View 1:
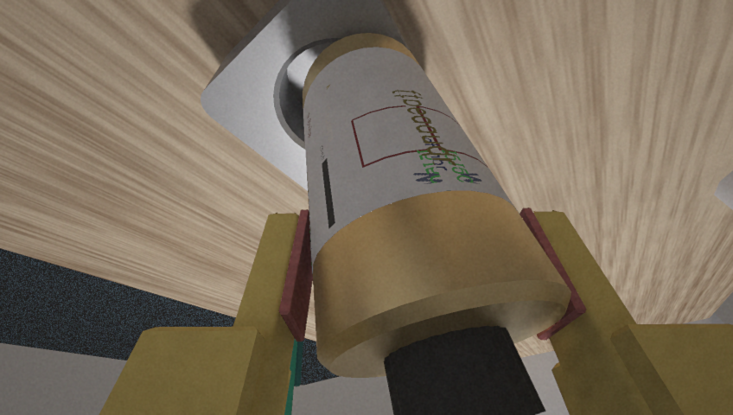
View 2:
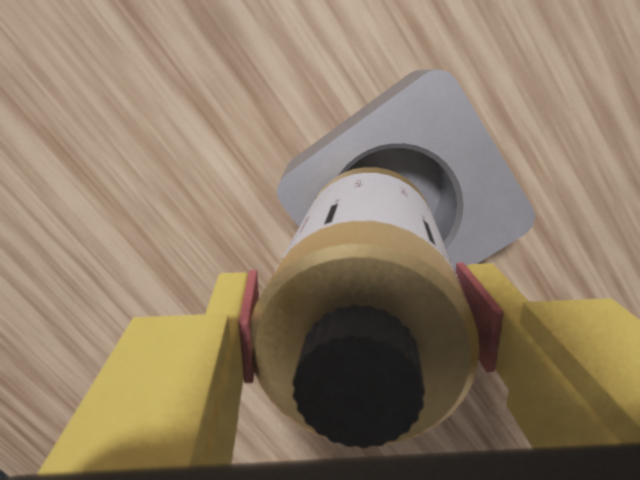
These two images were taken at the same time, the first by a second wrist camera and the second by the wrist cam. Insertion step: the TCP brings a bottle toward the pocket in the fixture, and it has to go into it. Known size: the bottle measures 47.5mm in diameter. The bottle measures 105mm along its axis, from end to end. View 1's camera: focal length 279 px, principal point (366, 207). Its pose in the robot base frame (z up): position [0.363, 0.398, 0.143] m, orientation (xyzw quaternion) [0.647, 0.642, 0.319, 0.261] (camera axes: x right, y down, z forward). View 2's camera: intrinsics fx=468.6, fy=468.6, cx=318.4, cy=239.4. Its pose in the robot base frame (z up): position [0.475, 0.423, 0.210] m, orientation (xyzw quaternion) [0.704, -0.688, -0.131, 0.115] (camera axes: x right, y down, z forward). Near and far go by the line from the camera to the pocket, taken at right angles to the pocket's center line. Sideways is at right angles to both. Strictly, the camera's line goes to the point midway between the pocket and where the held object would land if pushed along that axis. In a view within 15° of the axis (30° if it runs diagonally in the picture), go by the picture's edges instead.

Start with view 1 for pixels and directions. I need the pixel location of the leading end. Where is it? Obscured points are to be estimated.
(363, 97)
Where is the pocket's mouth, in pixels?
(339, 108)
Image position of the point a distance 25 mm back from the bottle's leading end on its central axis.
(375, 135)
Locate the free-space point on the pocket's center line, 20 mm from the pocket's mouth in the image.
(340, 136)
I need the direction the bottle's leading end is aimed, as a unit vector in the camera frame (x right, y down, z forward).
[-0.17, -0.76, 0.63]
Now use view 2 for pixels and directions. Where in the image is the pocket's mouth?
(394, 211)
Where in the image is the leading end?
(369, 227)
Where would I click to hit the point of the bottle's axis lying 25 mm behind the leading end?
(367, 248)
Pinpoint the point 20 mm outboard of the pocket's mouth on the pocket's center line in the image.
(402, 228)
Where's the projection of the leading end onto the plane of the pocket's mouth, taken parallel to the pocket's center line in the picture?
(368, 225)
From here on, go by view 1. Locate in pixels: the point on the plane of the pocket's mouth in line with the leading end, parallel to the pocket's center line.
(363, 95)
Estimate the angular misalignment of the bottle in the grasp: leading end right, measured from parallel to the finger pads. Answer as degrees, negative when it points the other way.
-10
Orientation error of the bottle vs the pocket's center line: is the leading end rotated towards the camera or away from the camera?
towards
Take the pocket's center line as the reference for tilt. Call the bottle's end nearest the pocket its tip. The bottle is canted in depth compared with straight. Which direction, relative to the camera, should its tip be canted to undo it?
Away from the camera
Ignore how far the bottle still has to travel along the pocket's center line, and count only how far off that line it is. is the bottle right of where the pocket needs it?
yes
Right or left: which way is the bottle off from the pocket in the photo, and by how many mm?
Right, 10.1 mm
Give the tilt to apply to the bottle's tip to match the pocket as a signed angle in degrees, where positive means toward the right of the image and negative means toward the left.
+5°
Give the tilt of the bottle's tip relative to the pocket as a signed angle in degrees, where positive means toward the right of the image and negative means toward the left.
-5°
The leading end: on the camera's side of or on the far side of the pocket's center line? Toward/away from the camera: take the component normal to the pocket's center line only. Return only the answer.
camera's side
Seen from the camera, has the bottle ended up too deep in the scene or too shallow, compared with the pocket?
Too shallow
